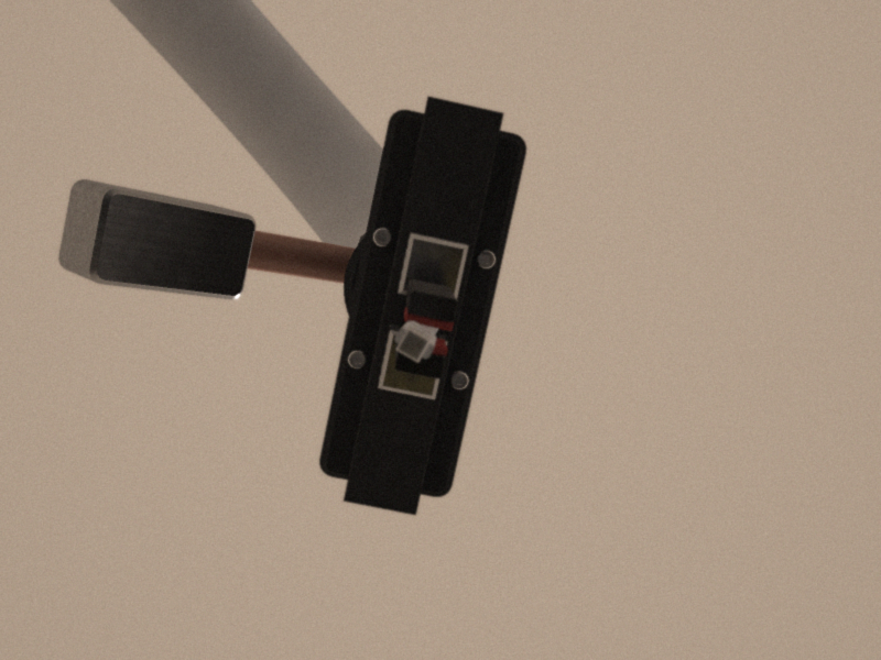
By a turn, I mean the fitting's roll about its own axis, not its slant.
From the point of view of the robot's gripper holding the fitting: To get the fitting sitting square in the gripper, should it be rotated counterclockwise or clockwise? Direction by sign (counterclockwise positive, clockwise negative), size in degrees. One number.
-17
